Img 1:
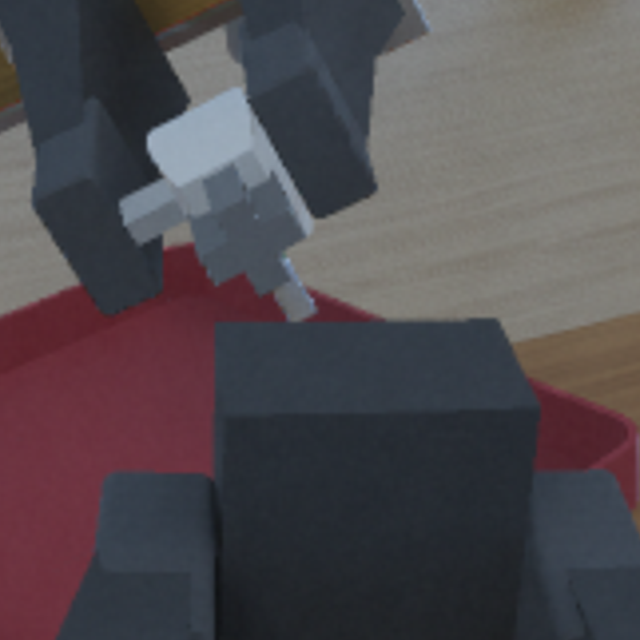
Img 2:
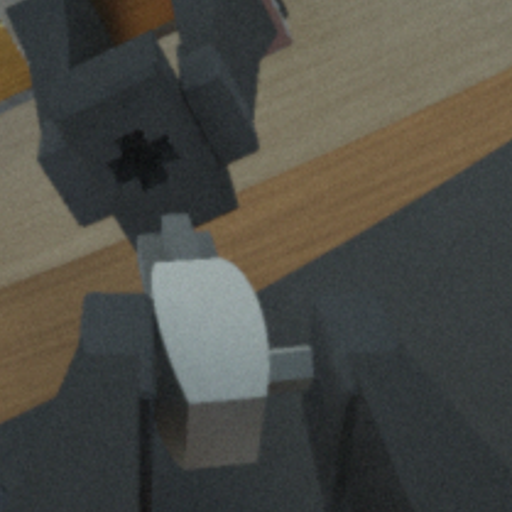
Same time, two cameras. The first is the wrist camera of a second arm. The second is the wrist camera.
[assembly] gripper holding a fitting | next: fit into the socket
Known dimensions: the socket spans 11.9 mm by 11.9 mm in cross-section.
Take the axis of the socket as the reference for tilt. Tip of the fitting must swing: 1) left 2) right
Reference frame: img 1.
1

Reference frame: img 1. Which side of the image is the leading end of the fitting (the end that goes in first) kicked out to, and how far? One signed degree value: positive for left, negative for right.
-3.4°

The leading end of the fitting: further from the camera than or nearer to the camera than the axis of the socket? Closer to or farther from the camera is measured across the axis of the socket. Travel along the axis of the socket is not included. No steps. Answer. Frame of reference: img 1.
nearer

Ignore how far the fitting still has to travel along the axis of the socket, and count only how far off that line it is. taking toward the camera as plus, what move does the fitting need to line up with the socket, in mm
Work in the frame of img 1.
-7 mm

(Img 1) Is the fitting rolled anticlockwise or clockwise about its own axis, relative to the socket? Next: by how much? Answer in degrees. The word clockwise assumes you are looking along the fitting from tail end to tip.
28.5° clockwise

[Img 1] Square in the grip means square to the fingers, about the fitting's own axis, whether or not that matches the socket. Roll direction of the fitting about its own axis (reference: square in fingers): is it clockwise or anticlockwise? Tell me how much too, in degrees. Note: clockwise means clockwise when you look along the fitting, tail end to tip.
0.4° clockwise

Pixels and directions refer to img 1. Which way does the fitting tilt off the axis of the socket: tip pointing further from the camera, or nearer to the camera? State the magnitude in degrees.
3.5° nearer

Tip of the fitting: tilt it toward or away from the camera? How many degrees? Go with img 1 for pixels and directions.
Away, 3.5°
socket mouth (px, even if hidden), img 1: (347, 490)
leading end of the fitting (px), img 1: (252, 247)
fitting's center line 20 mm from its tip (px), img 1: (233, 191)
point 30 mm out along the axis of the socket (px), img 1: (311, 330)
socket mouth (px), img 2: (142, 161)
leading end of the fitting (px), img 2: (173, 242)
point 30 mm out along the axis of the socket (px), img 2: (154, 256)
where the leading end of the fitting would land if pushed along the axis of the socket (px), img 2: (155, 123)
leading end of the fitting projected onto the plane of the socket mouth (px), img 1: (282, 429)

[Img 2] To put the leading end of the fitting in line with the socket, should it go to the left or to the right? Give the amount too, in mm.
3 mm left

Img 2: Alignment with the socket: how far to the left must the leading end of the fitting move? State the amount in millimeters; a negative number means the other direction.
3
